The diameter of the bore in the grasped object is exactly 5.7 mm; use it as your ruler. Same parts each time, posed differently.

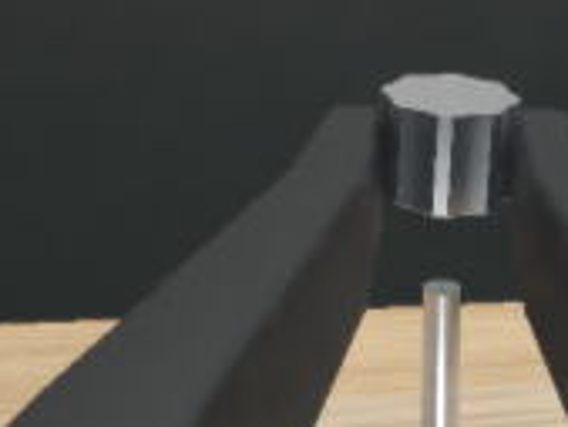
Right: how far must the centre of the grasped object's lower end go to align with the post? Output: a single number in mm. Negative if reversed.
0

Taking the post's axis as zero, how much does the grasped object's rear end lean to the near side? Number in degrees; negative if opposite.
5

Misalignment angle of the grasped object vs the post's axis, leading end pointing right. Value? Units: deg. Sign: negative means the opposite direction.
-3
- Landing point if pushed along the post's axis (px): [443, 301]
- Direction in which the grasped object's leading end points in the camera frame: [-0.05, 0.98, 0.22]

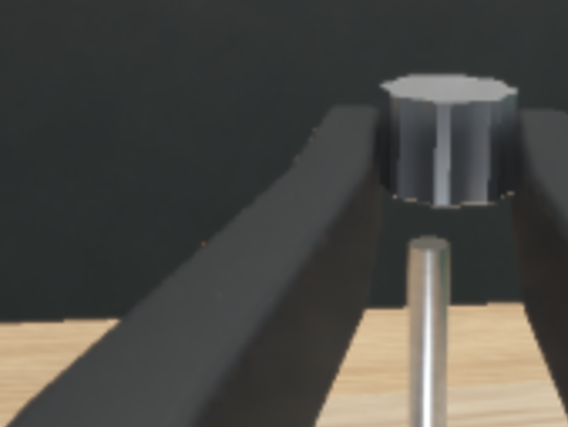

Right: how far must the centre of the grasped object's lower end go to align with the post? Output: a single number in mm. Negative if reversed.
-2

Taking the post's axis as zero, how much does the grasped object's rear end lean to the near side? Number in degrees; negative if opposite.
0

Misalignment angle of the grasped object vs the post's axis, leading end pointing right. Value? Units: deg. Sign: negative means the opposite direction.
-1
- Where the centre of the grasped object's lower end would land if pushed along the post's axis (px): [445, 239]
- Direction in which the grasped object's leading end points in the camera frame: [-0.02, 0.99, 0.11]

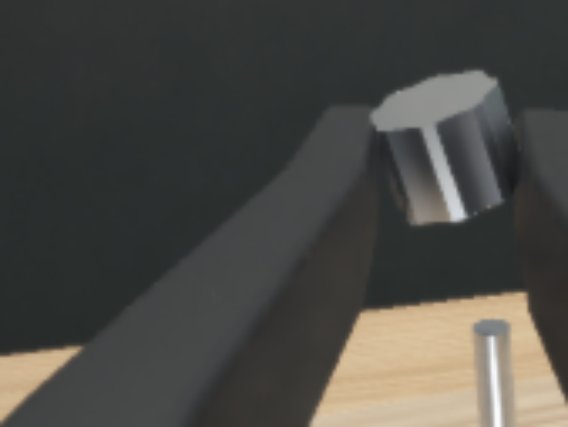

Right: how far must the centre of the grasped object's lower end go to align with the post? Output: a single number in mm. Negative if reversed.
2

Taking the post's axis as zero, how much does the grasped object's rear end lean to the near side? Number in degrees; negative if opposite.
5

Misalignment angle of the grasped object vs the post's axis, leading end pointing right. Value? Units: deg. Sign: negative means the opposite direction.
13
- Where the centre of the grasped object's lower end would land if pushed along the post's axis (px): [473, 336]
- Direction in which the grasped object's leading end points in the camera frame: [0.32, 0.92, 0.21]

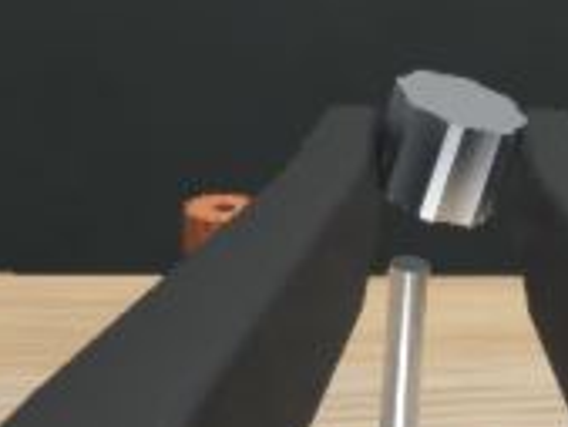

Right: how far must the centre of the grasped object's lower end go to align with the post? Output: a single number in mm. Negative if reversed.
-2

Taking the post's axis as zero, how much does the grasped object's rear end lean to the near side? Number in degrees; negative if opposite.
6

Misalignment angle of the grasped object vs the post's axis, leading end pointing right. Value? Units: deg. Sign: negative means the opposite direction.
-13
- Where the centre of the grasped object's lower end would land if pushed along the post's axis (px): [427, 261]
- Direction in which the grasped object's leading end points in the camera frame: [-0.28, 0.92, 0.27]
